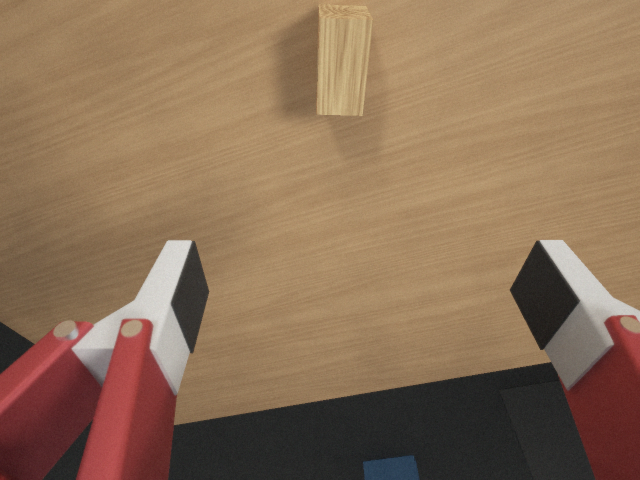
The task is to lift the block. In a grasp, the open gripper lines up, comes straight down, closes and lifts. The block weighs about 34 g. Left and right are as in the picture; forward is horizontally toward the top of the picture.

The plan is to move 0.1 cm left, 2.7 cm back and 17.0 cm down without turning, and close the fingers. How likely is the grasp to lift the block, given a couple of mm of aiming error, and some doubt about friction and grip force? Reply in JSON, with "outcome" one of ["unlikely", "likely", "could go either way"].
{"outcome": "unlikely"}

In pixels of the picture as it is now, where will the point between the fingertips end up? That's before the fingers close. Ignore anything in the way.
[333, 120]
